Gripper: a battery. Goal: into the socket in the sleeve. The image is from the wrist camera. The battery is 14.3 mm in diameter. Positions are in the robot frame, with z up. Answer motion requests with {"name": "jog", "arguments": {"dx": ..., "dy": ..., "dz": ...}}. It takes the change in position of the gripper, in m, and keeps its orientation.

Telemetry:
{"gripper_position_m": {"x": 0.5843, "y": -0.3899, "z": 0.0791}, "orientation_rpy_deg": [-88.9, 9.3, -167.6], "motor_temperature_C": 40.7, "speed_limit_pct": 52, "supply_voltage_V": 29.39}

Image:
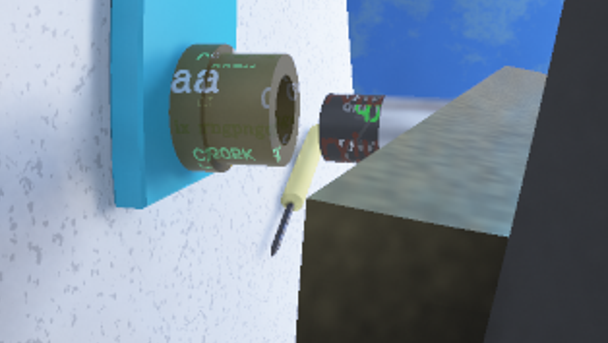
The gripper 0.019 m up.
{"name": "jog", "arguments": {"dx": 0.0000, "dy": 0.0000, "dz": 0.0190}}
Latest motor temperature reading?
40.7 C
